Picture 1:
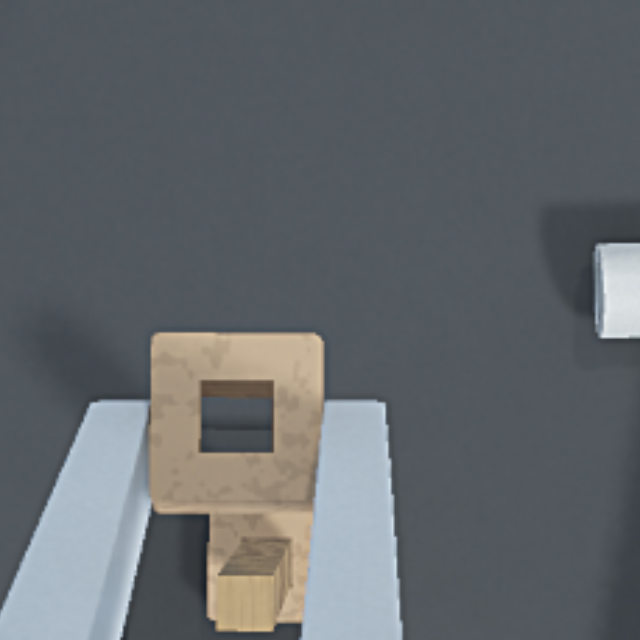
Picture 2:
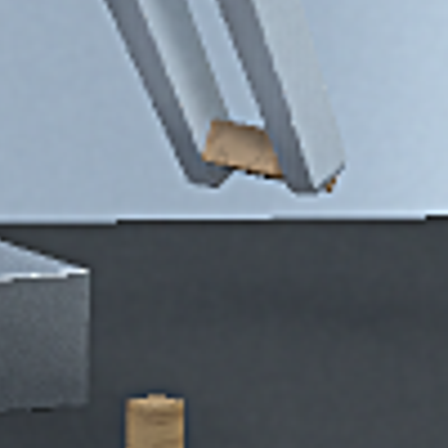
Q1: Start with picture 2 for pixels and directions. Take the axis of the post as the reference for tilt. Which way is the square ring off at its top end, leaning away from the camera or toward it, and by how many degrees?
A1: Away from the camera, 8°
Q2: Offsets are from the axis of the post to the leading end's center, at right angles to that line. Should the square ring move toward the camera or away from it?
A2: toward
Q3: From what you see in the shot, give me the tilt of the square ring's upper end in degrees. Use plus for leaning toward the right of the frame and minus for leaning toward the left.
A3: 14°
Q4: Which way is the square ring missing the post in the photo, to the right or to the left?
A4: It's missing it to the right.
